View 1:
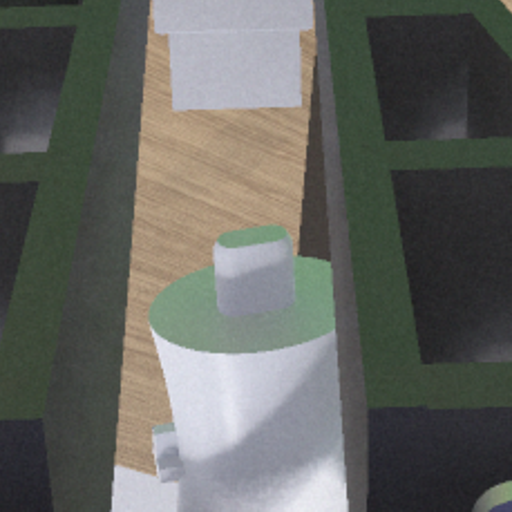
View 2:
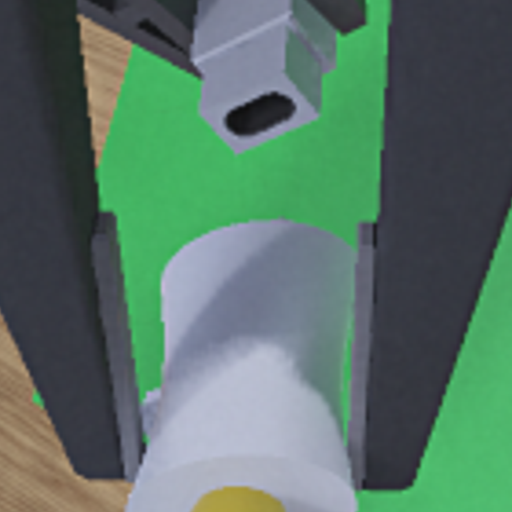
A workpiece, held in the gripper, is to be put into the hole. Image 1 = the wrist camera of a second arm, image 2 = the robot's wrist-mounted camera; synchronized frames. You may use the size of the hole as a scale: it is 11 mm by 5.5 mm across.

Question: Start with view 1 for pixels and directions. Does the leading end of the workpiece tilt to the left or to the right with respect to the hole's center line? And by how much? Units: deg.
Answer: left, 2°

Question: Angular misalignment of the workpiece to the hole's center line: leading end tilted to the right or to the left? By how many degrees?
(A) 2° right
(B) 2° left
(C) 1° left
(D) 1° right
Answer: B

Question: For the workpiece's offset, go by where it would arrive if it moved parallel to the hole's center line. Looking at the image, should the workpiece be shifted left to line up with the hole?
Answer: Yes

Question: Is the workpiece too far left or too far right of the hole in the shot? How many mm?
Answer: Right, 1 mm

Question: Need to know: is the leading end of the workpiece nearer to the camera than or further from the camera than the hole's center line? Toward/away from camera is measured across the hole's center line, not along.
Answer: further

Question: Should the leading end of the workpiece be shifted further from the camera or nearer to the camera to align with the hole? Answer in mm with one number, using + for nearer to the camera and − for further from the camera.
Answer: 2

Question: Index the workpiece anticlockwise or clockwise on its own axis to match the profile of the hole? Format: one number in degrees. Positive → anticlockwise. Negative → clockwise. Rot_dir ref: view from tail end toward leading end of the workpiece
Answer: 11

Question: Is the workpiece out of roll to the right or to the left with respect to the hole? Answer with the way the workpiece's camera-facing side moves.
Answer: right

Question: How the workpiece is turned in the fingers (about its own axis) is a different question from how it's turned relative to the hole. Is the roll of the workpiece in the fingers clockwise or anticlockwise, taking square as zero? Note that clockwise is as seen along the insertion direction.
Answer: anticlockwise

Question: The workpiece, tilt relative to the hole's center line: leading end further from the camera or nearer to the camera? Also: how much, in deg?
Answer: further, 4°

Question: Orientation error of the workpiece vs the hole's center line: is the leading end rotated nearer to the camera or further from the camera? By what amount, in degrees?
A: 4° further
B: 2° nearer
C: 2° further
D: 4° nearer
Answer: A
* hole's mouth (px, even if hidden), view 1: (237, 88)
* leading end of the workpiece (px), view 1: (252, 236)
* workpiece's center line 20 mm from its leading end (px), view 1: (261, 370)
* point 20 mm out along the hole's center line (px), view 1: (243, 227)
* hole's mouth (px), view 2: (259, 115)
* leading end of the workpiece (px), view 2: (265, 233)
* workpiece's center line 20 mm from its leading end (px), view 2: (256, 337)
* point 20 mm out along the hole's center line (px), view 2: (252, 212)
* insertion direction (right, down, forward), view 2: [0.01, -0.81, 0.59]
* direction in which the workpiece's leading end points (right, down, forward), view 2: [0.02, -0.76, 0.65]
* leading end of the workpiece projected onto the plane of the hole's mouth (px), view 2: (273, 121)
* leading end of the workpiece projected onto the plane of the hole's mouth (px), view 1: (246, 79)
